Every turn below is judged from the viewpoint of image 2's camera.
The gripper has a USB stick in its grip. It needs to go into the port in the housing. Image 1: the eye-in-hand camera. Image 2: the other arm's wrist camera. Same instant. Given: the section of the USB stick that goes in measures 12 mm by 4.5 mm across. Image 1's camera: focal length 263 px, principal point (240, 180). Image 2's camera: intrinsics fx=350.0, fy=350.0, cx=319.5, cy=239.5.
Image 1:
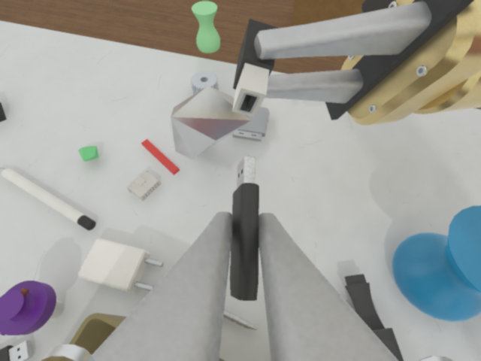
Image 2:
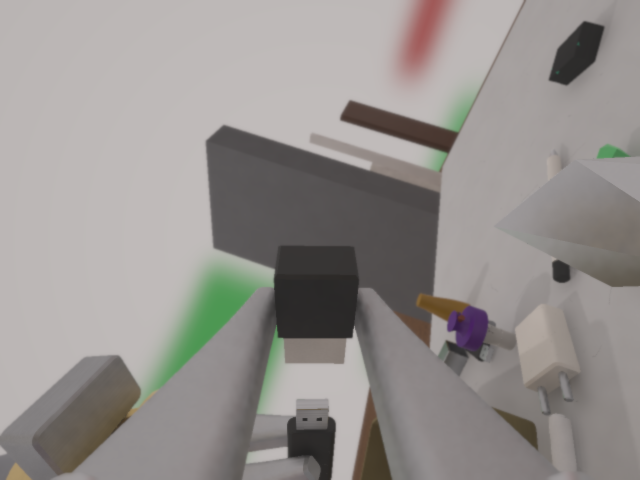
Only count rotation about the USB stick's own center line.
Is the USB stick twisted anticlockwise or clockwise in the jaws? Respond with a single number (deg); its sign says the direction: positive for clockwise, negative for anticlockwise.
-15
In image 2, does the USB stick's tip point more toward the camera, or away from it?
toward
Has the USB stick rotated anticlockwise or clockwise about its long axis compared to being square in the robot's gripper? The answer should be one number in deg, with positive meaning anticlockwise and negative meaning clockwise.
15
